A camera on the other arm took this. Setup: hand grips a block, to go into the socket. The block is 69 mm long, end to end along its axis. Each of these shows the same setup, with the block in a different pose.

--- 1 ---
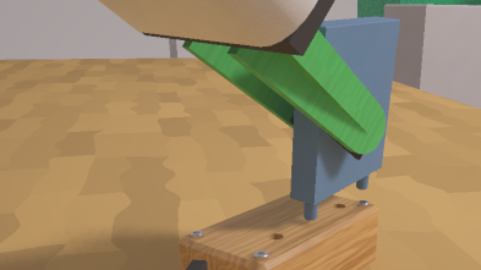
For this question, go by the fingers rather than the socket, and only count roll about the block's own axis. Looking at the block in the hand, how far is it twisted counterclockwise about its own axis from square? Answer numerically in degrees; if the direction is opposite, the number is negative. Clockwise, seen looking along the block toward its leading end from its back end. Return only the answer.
18

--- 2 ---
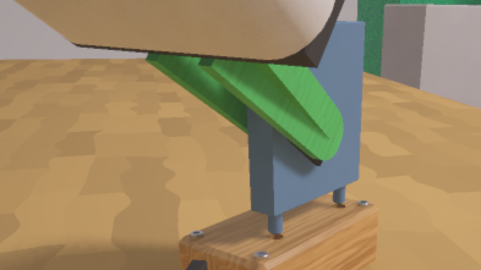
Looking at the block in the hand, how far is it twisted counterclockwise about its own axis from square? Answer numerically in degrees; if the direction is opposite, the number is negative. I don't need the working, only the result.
0

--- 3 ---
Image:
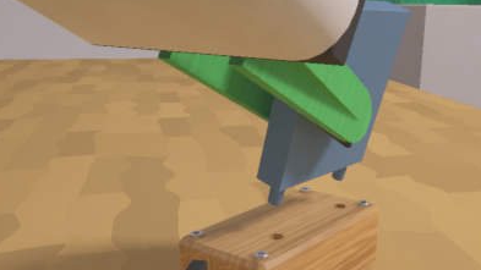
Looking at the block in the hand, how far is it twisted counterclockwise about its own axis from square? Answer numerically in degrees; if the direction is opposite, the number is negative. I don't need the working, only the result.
0

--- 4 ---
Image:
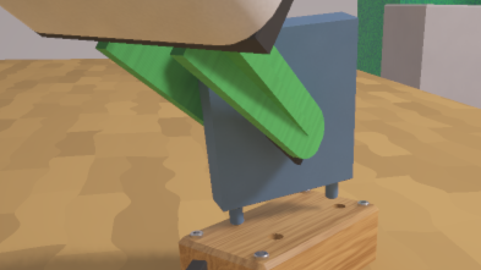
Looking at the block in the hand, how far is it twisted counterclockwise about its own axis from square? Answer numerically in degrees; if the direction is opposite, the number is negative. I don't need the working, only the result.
-26

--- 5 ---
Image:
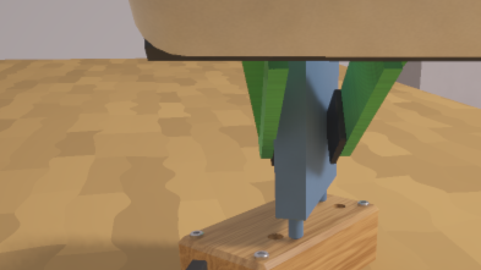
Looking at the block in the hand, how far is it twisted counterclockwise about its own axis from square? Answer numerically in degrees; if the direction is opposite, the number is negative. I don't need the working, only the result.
-22

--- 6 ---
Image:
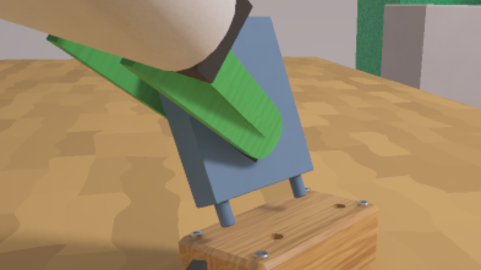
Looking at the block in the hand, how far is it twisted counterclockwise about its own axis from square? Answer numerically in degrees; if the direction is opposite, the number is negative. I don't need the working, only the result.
0

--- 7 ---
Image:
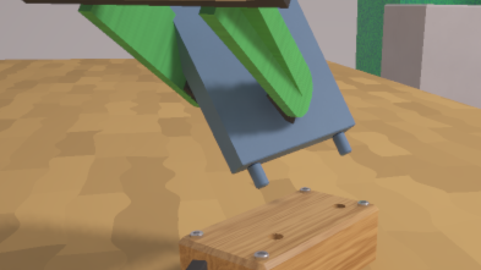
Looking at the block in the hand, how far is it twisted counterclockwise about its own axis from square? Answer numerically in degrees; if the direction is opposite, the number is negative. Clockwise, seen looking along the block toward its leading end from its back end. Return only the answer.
-31

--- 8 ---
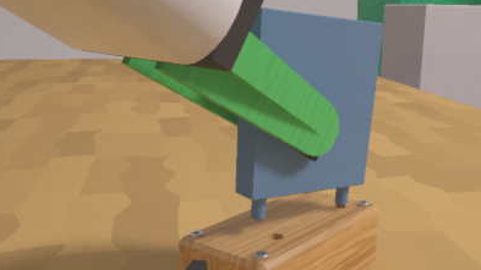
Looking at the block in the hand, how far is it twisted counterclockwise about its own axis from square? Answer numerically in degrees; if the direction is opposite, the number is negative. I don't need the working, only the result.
0
